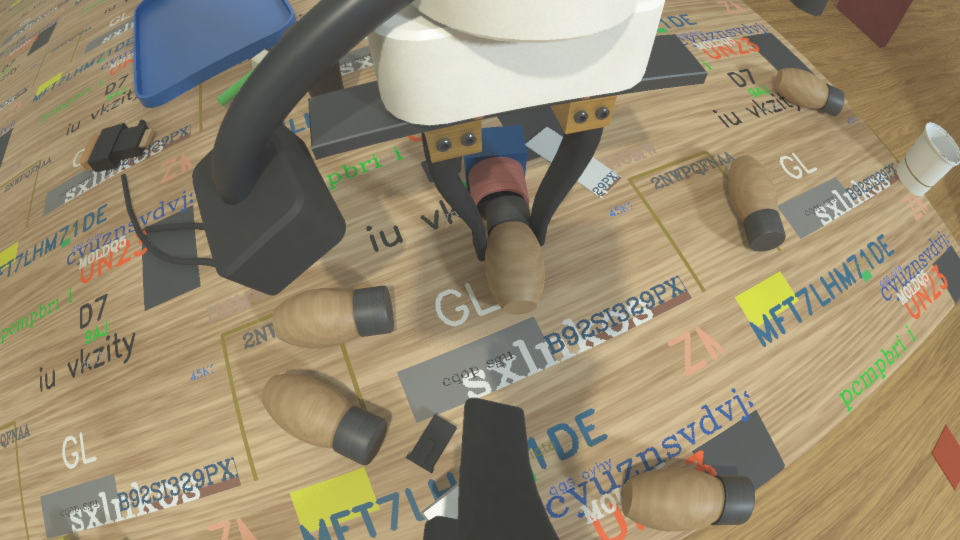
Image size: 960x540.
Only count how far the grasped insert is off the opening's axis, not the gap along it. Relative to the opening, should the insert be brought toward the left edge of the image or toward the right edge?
It should be brought toward the left edge.
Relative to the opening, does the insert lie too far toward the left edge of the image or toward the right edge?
It lies too far toward the right edge.
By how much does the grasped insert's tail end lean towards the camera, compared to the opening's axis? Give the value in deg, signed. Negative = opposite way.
1
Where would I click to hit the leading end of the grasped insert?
(507, 207)
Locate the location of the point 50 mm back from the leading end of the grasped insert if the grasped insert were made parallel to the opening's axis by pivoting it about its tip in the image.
(522, 300)
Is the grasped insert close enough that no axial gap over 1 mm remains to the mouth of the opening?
yes
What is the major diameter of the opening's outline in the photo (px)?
46 px
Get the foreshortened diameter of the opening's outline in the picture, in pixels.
26 px
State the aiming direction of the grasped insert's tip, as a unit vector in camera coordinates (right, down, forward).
[-0.09, -0.88, 0.47]
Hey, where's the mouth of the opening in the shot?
(501, 205)
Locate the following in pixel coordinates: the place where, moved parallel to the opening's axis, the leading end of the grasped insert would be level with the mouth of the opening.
(506, 207)
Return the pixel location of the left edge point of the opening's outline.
(478, 209)
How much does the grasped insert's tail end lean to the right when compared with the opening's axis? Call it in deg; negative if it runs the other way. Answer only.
-1
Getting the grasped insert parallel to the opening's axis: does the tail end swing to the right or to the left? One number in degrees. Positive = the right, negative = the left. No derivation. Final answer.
1
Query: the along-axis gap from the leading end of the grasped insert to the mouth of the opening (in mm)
0 mm
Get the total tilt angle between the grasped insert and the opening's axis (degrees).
2°
